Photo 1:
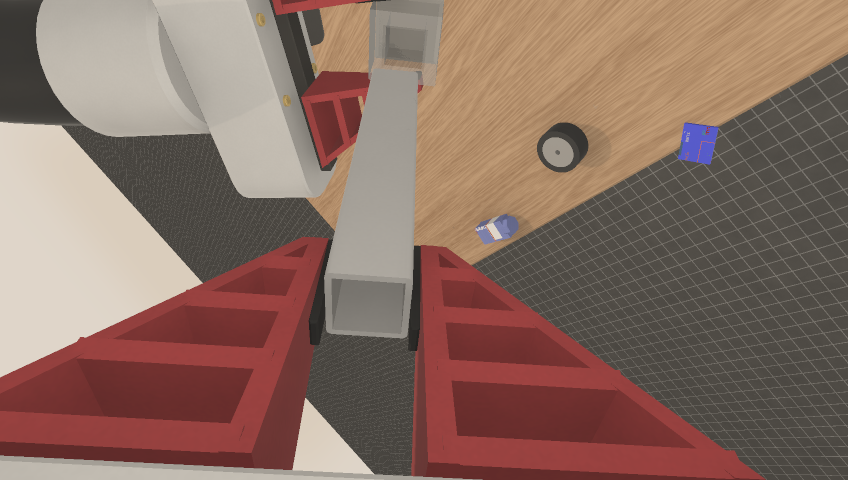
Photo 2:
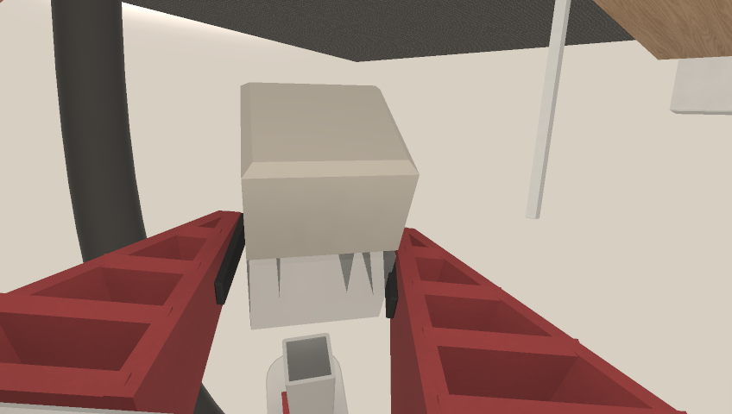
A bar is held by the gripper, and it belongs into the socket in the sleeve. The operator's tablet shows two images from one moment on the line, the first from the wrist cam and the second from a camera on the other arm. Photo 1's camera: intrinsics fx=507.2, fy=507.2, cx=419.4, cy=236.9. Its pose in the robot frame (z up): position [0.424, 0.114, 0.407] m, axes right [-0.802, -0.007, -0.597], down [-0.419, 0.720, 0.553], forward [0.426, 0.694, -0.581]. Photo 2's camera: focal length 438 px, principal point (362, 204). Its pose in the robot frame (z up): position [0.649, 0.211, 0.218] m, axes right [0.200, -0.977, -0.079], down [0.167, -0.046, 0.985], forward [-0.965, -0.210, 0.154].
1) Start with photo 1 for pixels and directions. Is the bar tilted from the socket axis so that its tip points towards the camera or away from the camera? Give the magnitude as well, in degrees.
Away, 5 deg
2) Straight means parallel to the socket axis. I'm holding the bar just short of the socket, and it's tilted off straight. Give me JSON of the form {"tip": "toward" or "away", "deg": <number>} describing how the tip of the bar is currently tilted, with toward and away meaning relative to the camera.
{"tip": "away", "deg": 5}
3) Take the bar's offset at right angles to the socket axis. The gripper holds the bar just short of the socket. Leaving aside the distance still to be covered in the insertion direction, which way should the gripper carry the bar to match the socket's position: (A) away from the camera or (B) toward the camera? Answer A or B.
A
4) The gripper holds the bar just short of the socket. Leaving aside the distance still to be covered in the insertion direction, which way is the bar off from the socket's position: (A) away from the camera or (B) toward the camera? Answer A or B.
B
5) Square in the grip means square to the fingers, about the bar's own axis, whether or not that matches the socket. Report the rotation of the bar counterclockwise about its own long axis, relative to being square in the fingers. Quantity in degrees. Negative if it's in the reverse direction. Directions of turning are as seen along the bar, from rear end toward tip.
0
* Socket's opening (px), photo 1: (404, 49)
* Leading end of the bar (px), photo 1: (394, 92)
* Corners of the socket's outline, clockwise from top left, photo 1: (385, 28), (424, 32), (421, 70), (384, 66)
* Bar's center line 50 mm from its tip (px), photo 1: (385, 164)
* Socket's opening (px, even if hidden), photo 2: (309, 272)
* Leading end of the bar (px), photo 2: (308, 358)
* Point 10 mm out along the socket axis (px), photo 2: (307, 296)
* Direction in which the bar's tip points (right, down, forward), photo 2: [0.06, -0.70, -0.72]
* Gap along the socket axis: 42.0 mm
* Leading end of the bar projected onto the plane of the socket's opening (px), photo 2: (317, 271)
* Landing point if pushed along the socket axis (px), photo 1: (404, 45)
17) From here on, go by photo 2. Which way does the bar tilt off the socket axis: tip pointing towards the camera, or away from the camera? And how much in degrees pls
Towards, 3 deg
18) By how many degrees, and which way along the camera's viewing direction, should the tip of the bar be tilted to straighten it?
3° away from the camera
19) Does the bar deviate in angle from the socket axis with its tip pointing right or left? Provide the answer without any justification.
Left
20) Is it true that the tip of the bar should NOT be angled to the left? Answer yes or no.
yes
